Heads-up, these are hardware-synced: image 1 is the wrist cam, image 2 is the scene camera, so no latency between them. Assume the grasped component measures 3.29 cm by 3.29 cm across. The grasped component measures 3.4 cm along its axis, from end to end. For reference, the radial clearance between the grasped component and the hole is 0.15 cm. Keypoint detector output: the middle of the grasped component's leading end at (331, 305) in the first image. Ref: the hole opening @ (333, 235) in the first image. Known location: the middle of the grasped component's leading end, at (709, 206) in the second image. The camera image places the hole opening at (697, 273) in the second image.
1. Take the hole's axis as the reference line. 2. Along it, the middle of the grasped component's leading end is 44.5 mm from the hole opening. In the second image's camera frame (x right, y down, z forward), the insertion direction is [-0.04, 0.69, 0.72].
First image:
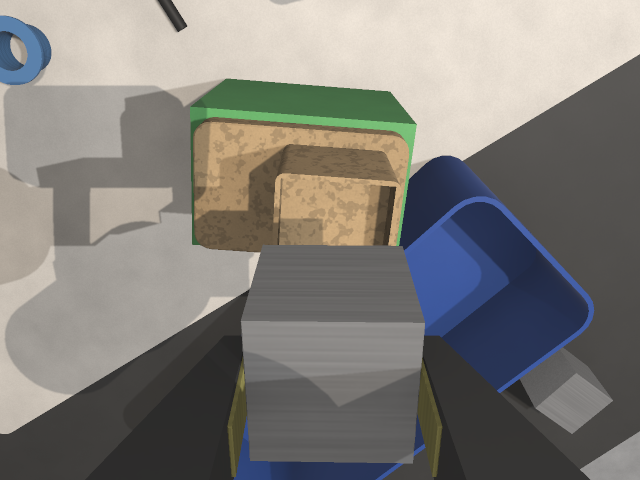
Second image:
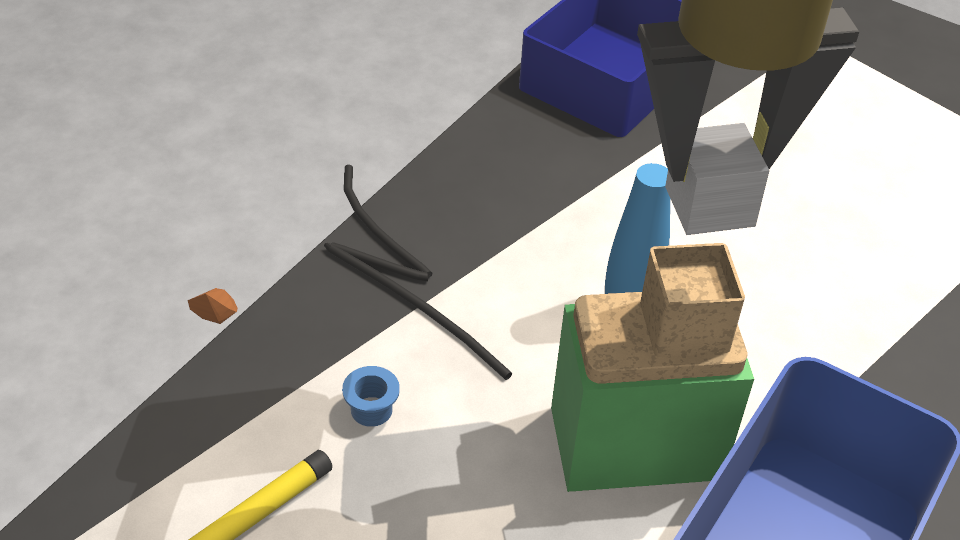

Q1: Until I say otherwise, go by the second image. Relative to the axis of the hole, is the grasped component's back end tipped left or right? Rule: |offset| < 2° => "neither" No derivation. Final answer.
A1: neither
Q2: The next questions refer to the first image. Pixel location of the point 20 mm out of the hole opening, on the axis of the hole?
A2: (335, 262)
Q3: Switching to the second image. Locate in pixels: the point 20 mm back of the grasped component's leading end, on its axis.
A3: (716, 174)
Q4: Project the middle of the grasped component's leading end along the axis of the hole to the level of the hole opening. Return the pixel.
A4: (694, 273)
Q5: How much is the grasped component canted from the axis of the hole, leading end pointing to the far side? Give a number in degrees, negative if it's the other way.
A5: 0
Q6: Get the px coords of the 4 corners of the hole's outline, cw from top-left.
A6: (653, 248), (723, 245), (742, 297), (669, 302)
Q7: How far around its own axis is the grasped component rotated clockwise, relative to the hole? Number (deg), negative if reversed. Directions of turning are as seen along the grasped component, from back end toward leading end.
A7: -4
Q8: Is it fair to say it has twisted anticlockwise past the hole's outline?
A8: Yes
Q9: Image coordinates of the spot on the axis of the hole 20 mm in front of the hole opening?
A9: (703, 243)
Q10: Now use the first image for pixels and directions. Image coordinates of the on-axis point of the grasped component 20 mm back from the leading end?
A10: (331, 352)
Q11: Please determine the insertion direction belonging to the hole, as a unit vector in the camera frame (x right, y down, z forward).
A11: [0.00, -0.39, 0.92]
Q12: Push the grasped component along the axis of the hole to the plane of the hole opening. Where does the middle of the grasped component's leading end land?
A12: (329, 236)
